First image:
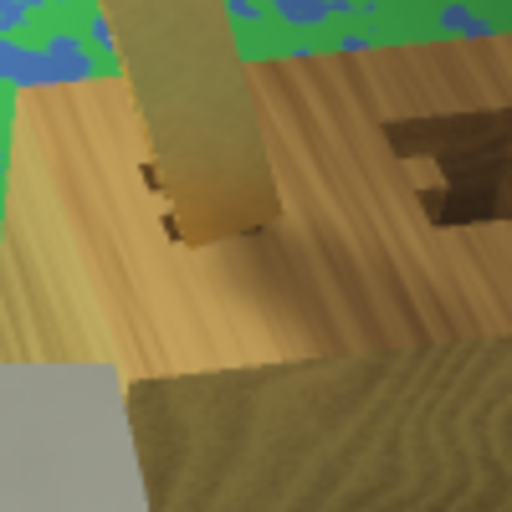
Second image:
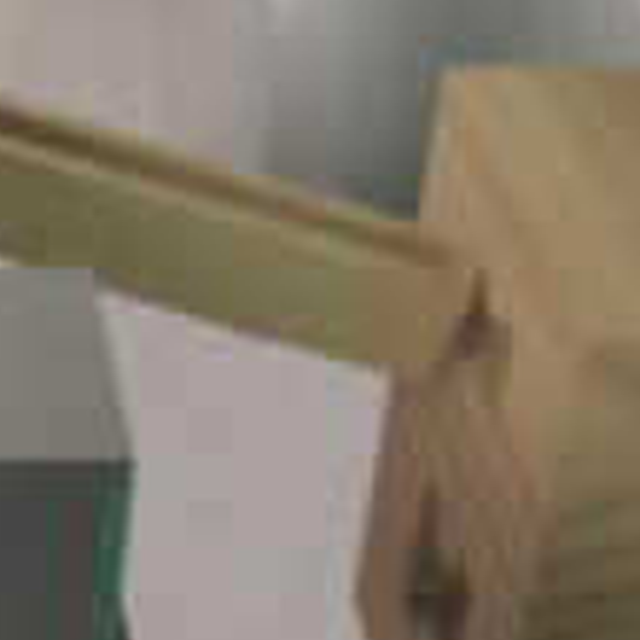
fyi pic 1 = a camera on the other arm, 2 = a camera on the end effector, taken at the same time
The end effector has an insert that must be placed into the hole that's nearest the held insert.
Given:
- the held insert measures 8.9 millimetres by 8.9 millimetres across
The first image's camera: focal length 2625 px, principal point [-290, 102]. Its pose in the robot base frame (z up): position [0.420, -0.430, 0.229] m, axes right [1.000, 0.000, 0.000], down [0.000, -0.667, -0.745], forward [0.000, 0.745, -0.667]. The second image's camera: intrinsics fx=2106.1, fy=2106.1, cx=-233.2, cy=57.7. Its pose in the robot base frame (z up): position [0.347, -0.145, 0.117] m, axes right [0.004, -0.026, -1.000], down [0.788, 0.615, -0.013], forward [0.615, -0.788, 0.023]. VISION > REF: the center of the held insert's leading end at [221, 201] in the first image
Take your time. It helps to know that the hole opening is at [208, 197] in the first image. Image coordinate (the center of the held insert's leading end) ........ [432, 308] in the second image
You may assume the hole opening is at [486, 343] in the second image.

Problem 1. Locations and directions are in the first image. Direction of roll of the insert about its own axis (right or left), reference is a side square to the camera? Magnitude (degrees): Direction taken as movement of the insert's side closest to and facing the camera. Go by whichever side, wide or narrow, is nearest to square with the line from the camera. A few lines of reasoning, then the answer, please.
Across its leading end, its midline runs from [173, 219] to [269, 184]
Square to the camera, that would run from [172, 216] to [270, 187]
So it's rolled about 5° right
Final answer: 5° right
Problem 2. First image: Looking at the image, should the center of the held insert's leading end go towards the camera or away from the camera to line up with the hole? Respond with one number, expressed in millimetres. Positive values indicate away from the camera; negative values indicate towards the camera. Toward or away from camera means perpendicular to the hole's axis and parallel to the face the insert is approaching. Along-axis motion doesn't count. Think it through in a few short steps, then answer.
The first image: leading end at [221, 201], hole at [208, 197]
The second image: leading end at [432, 308], hole at [486, 343]
Let g be the gap along the axis, d the offset away from the first image's camera, and s the offset to the right in the first image
s ≈ 1.2 mm
In the first image it looks -0.2 mm out along the axis: 0.73 g + 0.68 d = -0.2
In the second image it looks 3.9 mm out along the axis: 0.95 g - 0.15 d + 0.26 s = 3.9
Solving: g = 3.2 mm, d = -3.7 mm
Final answer: 3.7
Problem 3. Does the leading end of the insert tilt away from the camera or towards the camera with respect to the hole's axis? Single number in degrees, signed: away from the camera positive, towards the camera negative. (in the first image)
7
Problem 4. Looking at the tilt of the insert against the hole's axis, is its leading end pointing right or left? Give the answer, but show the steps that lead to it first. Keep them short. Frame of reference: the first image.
Leading end at [221, 201]
20 mm back along its center line: [172, 42]
If it were straight, that would be at [252, 27]
The difference has a component of 76.5 px left
At about 12.31 px/mm, that's 76.5 / 12.31 = 6.2 mm
Its rear end leans asin(6.2 / 20) = 18° that way, so its leading end points right
Final answer: Right
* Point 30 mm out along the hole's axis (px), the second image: [93, 337]
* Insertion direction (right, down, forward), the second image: [1.00, 0.01, -0.02]
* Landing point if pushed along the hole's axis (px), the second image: [473, 309]
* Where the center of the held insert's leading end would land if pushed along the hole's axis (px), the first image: [216, 227]
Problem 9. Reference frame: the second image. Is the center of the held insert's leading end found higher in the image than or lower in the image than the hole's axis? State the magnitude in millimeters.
2.6 mm higher
